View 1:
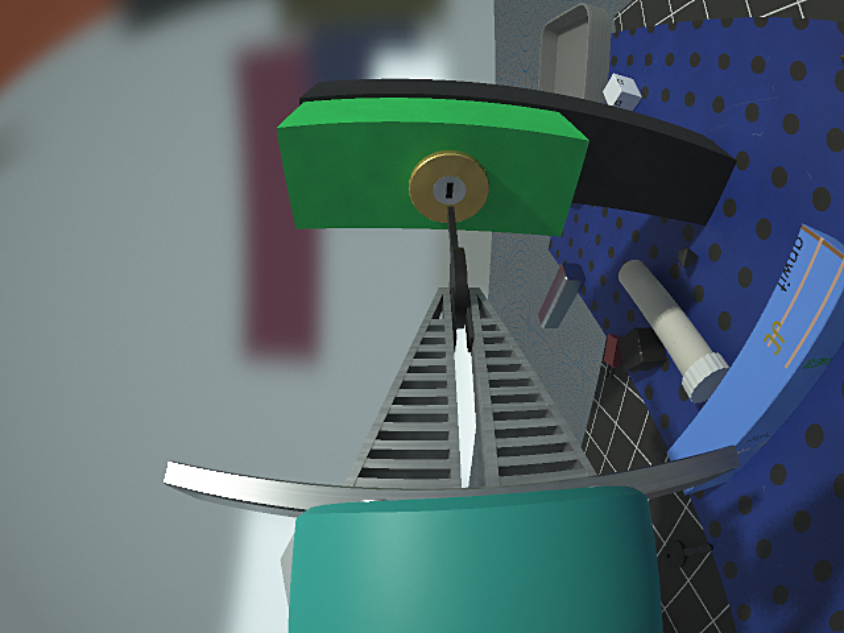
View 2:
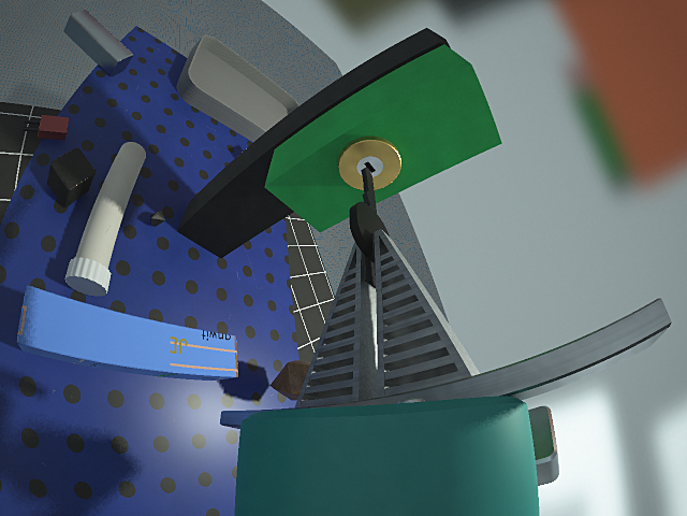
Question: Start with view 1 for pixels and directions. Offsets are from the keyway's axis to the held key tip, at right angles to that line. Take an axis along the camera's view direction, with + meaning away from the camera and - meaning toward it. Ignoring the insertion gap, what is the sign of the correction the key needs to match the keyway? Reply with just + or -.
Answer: -

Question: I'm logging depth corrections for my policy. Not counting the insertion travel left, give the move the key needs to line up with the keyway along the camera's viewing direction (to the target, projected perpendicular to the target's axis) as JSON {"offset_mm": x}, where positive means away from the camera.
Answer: {"offset_mm": -4.5}

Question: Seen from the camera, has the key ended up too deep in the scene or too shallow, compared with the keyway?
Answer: Too deep

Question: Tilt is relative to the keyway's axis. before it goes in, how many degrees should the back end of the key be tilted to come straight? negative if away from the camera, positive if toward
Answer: +3°

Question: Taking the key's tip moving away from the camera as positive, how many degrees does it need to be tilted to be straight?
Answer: 3°
